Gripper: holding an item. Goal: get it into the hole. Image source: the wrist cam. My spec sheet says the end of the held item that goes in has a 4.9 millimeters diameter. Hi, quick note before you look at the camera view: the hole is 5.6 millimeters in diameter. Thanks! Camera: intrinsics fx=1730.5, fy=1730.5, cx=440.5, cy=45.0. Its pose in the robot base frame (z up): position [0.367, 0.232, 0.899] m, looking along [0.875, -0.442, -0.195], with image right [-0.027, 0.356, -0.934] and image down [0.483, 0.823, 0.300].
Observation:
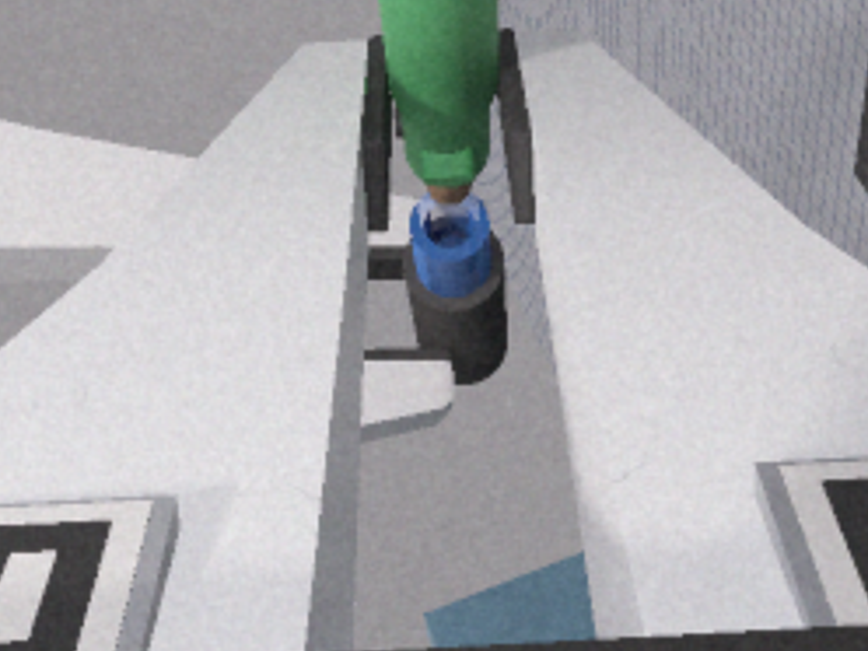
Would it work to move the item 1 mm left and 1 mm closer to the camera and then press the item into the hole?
No. Swing the item's rear end 3° farther from the camera, pivoting on its tip. Then make that move, and push it straight in.

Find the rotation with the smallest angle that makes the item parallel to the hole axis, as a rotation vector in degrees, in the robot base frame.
[0, 0, 4]

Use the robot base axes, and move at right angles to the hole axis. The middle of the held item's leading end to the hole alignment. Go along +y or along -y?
+y

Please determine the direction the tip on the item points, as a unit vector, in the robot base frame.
[1.00, -0.06, -0.08]

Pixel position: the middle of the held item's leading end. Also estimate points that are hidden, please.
(449, 184)

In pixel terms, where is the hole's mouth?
(449, 223)

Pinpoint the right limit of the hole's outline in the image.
(474, 220)

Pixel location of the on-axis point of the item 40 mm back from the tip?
(440, 29)

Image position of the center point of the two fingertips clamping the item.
(443, 71)

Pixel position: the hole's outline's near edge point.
(451, 246)

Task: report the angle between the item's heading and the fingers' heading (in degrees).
42°

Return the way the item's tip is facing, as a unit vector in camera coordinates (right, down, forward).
[0.02, 0.41, 0.91]

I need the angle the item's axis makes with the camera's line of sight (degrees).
19°

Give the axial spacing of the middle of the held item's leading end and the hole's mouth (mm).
8 mm

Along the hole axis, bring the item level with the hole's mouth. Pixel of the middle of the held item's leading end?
(452, 211)

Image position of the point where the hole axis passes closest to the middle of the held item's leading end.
(445, 196)
